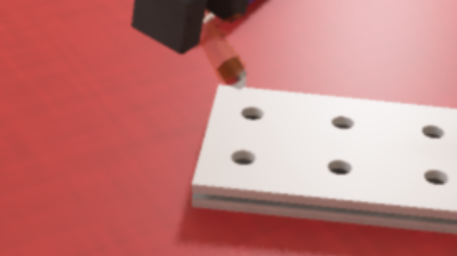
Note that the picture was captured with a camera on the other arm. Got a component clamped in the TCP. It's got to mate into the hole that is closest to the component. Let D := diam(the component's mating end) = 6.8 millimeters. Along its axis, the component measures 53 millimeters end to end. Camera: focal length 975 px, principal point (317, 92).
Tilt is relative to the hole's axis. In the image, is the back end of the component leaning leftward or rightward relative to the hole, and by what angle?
Leftward, 33°
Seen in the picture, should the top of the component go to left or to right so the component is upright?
right
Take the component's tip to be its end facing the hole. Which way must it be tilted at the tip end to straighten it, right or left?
left
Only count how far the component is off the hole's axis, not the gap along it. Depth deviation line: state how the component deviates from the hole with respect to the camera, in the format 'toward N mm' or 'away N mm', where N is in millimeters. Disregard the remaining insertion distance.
away 1.8 mm
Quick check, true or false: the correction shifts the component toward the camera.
True
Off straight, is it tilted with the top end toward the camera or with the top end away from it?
Top away
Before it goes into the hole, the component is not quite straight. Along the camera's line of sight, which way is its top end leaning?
Away from the camera
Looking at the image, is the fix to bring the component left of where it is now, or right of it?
The fix is to bring it right.
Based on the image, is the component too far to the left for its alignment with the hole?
Yes
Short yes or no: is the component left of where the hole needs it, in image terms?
Yes
